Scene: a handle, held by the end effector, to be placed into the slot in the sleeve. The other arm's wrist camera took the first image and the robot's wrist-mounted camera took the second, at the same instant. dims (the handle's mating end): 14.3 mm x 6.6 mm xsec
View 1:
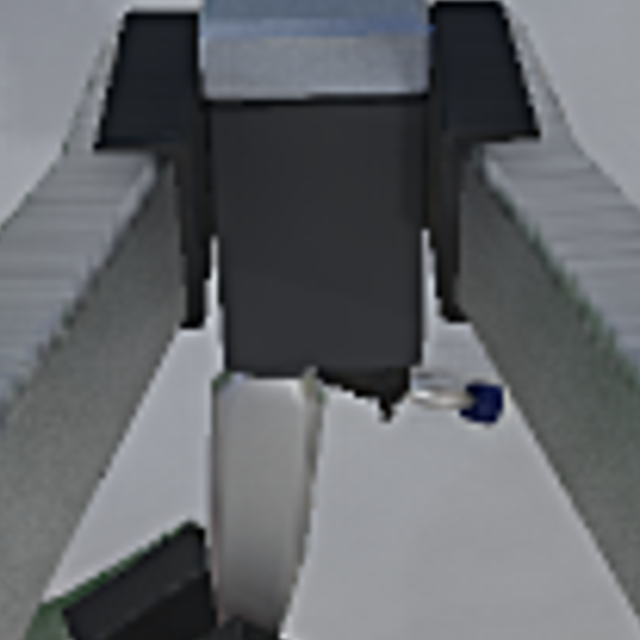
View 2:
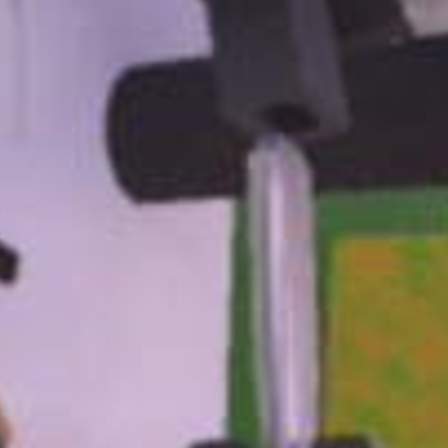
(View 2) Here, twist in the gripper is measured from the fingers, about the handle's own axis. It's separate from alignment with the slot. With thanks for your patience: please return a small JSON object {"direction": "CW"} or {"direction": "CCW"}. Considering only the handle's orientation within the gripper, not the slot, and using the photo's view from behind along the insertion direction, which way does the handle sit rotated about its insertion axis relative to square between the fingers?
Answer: {"direction": "CCW"}
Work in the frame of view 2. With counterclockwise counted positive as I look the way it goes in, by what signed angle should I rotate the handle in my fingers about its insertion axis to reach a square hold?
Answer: -26°
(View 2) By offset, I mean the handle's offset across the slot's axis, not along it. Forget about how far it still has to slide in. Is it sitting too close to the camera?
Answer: Yes
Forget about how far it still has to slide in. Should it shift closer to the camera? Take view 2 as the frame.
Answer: No
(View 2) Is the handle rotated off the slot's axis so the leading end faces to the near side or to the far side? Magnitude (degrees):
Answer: 3° to the far side
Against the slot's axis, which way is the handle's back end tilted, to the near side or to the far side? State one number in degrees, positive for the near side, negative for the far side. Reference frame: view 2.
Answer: +3
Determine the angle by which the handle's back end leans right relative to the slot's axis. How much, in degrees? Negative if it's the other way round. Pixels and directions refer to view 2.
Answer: -7
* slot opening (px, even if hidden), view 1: (322, 326)
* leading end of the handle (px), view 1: (270, 367)
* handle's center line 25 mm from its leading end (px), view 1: (261, 490)
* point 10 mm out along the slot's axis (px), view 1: (324, 387)
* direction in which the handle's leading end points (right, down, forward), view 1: [0.07, -0.84, -0.54]
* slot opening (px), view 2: (288, 120)
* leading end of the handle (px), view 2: (279, 143)
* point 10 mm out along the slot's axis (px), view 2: (297, 174)
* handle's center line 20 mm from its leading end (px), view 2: (283, 258)
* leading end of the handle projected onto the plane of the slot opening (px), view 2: (273, 109)
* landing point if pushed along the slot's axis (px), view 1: (268, 328)
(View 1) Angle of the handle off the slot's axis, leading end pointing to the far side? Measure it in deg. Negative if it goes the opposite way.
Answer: -5
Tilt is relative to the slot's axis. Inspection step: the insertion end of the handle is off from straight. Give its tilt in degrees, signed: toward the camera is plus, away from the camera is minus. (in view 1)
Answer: 5°
